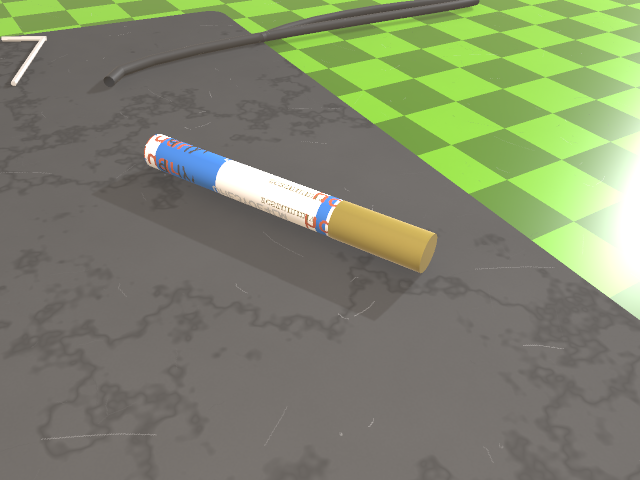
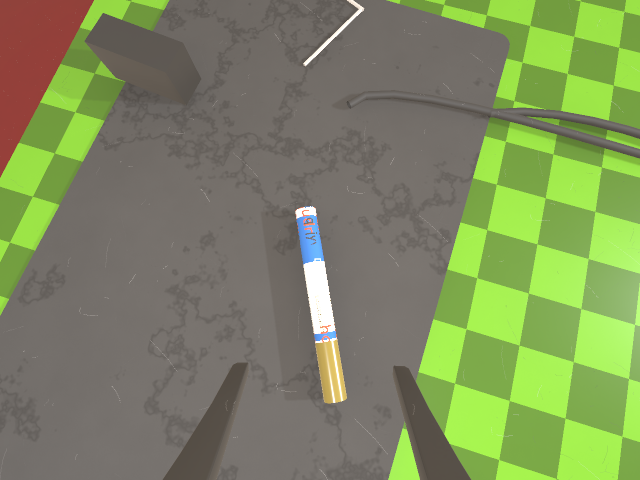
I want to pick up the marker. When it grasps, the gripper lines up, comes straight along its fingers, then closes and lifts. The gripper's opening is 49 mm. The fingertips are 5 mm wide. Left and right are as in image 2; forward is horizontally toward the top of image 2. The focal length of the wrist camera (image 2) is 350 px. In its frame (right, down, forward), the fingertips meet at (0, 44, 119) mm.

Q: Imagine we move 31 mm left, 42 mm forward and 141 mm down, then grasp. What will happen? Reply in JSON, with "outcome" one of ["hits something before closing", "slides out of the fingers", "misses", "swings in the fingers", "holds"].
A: {"outcome": "hits something before closing"}

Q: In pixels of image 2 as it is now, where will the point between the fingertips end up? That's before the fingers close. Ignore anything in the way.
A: (280, 282)
